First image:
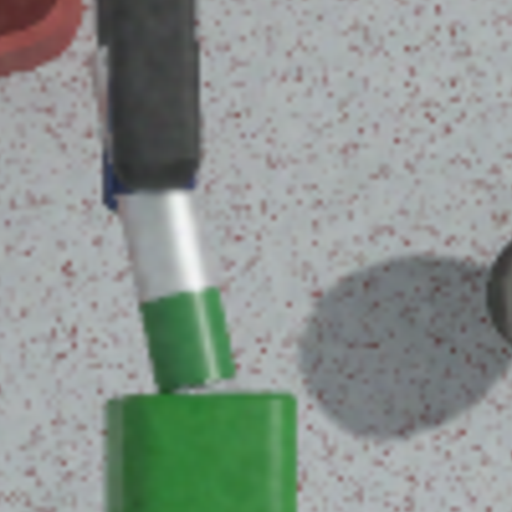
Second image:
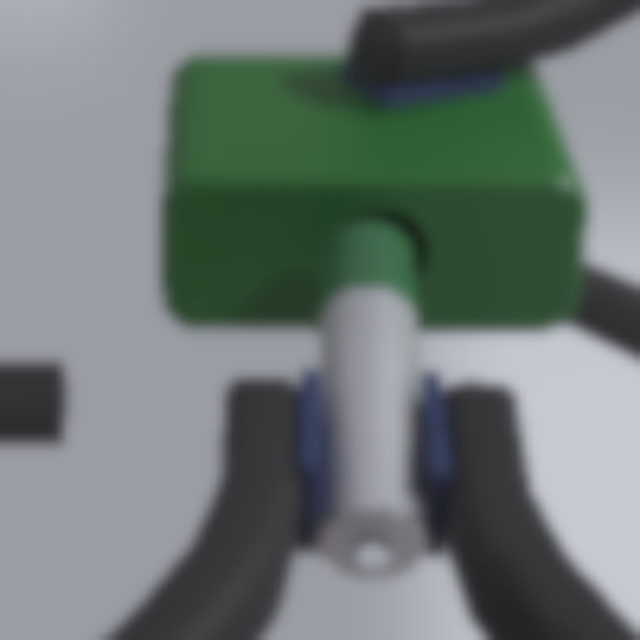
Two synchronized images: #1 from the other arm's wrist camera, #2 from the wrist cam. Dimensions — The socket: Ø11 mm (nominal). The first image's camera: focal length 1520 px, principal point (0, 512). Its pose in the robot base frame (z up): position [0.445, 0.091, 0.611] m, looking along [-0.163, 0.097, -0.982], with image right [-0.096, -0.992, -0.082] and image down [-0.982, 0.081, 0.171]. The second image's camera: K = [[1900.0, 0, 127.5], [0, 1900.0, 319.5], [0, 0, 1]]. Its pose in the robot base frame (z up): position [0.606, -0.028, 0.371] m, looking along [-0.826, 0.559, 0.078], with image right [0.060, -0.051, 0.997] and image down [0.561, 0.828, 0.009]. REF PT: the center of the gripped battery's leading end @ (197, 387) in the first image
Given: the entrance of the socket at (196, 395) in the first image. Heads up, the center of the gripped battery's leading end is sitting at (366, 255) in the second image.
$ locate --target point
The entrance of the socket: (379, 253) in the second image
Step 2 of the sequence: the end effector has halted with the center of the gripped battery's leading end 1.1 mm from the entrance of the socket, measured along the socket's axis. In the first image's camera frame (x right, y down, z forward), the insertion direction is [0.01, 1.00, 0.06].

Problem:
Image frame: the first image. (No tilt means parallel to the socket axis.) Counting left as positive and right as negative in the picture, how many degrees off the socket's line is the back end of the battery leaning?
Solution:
11°
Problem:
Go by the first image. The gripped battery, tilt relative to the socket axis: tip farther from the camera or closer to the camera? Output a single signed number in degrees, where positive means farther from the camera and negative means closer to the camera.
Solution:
-1
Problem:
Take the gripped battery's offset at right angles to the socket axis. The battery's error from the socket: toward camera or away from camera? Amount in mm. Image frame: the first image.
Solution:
Away from camera, 1.6 mm.
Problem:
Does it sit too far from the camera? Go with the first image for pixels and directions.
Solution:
Yes.
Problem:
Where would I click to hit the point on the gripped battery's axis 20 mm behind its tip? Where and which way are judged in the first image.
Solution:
(165, 233)
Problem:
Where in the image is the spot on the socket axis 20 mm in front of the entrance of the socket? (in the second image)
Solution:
(393, 342)
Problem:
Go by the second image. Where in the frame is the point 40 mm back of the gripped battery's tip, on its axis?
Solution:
(371, 514)
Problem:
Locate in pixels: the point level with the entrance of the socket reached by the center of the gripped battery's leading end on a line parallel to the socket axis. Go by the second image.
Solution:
(365, 251)
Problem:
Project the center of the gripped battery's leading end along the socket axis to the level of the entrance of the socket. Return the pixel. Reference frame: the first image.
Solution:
(197, 395)
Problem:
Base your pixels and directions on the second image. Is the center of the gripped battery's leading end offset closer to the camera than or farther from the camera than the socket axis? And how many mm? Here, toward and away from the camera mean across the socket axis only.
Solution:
Closer, 0.5 mm
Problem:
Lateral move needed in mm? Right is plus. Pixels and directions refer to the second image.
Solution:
1.5 mm
